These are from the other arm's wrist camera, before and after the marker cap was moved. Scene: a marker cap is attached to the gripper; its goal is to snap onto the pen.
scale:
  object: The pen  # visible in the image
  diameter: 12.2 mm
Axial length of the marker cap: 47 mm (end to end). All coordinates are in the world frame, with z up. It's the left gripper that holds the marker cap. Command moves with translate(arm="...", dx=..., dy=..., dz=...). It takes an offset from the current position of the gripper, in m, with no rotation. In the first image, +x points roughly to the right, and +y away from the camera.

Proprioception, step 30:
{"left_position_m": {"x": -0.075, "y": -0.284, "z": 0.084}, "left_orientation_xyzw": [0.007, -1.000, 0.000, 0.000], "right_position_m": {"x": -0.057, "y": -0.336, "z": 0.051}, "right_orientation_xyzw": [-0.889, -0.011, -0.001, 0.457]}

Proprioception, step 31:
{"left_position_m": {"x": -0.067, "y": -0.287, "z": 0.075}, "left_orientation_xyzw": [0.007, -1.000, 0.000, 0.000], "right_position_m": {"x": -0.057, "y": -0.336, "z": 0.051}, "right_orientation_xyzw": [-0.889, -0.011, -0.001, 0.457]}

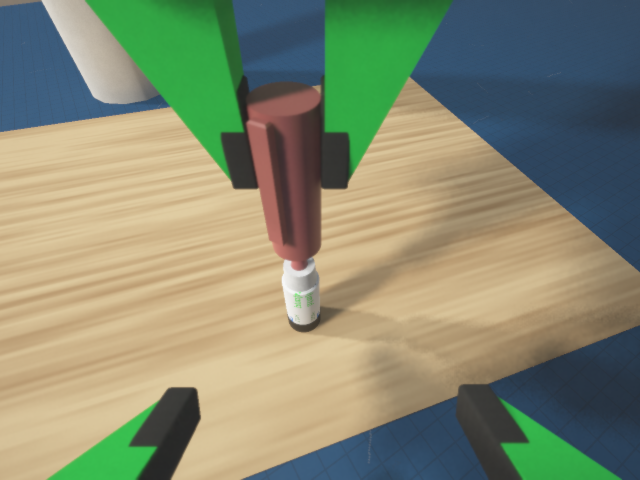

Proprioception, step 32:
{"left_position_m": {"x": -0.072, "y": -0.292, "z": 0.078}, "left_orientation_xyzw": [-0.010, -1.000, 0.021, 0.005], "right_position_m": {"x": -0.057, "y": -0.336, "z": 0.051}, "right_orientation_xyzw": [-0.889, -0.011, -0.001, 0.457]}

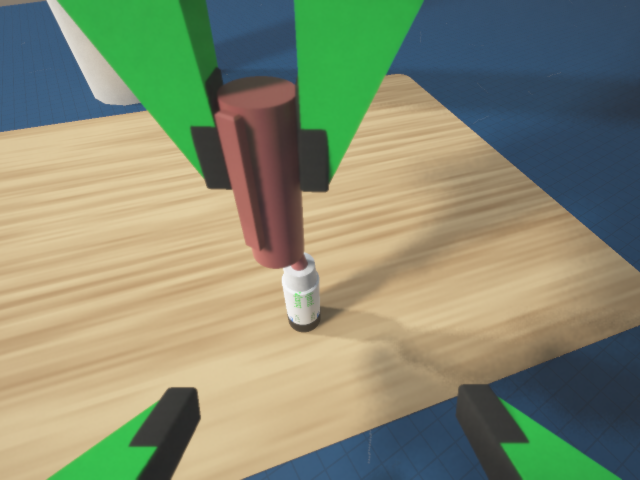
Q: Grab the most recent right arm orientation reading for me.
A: [-0.889, -0.011, -0.001, 0.457]
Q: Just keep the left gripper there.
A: translate(arm="left", dx=0.000, dy=0.000, dz=0.000)
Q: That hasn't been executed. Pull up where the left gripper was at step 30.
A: {"x": -0.075, "y": -0.284, "z": 0.084}
